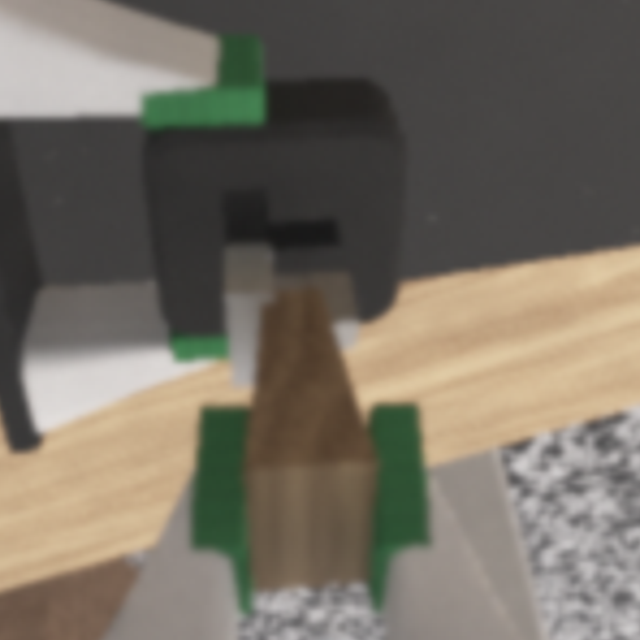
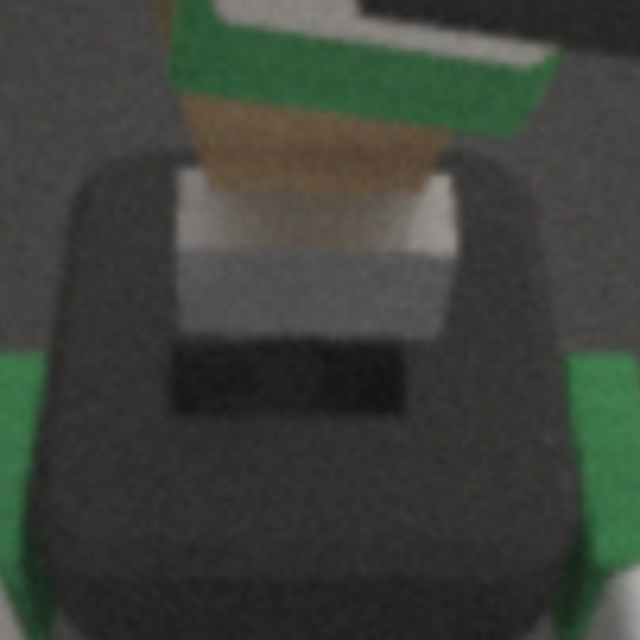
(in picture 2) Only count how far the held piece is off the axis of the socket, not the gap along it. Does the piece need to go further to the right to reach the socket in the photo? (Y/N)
N
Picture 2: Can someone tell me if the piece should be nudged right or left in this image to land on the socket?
It should be nudged left.
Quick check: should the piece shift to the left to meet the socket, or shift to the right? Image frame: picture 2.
It should shift to the left.
